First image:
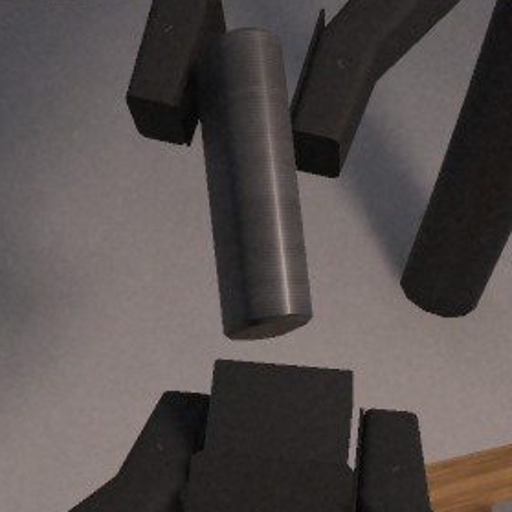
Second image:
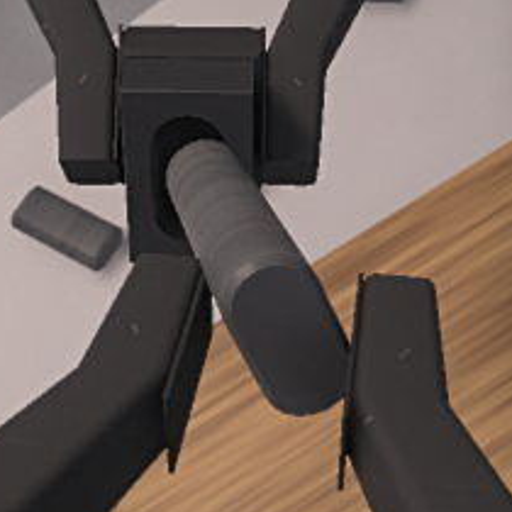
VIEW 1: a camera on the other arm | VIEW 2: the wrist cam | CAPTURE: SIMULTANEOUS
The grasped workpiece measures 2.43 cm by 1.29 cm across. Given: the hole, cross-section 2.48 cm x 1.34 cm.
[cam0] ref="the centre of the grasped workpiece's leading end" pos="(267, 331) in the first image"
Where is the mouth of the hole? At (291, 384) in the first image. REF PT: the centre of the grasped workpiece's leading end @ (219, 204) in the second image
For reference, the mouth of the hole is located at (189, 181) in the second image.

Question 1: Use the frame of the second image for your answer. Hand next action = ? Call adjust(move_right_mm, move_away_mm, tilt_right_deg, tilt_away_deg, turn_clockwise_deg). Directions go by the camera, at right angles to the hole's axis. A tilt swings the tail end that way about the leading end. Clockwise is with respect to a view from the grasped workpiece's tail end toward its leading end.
adjust(-5.4, 0.9, -11, 9, 24)
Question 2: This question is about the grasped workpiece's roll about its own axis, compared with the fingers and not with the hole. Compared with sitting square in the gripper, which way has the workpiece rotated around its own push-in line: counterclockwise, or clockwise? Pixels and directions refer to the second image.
It has rotated counterclockwise, by 27 degrees.
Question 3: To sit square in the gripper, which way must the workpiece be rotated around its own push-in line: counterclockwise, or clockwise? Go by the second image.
It must be rotated clockwise, by 27 degrees.
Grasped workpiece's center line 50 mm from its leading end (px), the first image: (237, 66)
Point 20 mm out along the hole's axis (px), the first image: (302, 279)
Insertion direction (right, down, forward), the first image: [-0.10, 0.98, -0.17]
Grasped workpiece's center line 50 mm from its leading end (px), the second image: (290, 336)
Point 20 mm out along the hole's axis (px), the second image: (183, 237)
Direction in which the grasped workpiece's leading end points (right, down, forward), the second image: [-0.27, -0.37, 0.89]
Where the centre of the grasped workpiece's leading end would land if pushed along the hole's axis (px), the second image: (220, 179)
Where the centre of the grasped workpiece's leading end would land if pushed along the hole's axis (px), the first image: (261, 381)
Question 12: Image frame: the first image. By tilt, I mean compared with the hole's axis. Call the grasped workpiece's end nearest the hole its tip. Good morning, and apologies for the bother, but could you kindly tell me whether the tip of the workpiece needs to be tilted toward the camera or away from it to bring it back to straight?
Toward
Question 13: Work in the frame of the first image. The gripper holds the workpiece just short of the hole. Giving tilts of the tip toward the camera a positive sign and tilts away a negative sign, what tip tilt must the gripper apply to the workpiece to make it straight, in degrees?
+7°
